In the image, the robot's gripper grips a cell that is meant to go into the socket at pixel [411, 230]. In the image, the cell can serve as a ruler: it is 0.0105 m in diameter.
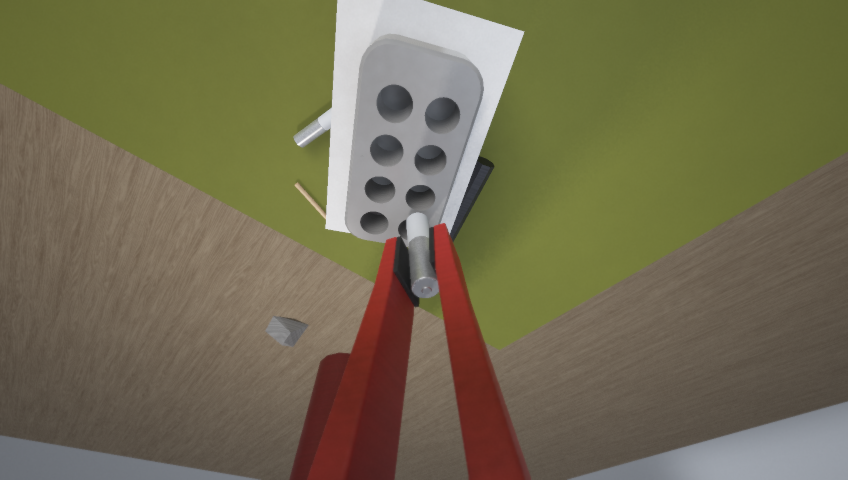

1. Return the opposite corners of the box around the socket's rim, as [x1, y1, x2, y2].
[398, 218, 425, 240]
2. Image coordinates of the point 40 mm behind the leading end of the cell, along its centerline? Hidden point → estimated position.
[425, 280]
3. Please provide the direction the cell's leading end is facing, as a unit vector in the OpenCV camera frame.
[-0.09, -0.58, 0.81]
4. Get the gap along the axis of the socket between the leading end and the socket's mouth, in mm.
1.8 mm
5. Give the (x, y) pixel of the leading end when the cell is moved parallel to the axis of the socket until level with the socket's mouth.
[417, 219]
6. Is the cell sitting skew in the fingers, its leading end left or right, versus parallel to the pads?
Left
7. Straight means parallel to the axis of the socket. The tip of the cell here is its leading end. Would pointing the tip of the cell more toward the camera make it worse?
No
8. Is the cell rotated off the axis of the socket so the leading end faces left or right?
Left
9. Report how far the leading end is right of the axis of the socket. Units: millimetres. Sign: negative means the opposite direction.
2.6
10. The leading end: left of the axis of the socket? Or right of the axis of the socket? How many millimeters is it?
Right, 2.6 mm
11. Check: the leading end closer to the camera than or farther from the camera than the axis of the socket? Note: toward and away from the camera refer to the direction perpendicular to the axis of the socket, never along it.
Closer
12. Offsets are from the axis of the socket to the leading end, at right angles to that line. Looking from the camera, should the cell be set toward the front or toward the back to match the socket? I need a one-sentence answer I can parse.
It should be set toward the back.
